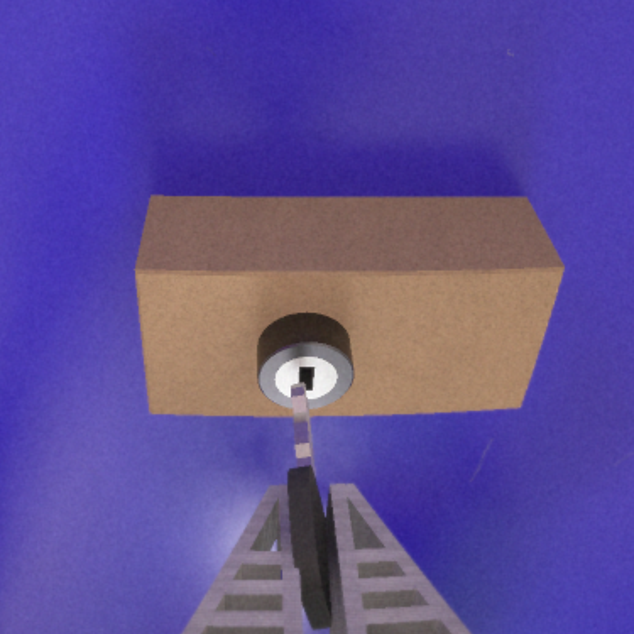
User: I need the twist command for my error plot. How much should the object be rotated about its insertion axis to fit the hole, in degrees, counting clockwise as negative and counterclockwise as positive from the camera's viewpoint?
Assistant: -13°
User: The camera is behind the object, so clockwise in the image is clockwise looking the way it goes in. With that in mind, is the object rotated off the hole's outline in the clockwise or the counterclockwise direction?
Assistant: It's rotated off in the counterclockwise direction.
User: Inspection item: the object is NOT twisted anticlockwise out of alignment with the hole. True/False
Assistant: False
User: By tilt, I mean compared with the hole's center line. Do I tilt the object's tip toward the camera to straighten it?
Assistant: No.
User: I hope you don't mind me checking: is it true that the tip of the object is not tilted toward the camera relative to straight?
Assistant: No
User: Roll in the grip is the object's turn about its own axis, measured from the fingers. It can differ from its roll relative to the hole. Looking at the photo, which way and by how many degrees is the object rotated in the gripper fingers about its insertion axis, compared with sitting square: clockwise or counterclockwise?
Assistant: counterclockwise, 13°
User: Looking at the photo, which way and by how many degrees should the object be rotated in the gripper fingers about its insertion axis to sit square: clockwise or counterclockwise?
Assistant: clockwise, 13°
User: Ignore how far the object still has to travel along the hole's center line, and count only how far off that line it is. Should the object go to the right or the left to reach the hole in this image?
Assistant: The right
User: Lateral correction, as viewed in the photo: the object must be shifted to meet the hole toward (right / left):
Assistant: Right
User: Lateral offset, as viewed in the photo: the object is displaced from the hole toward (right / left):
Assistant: Left
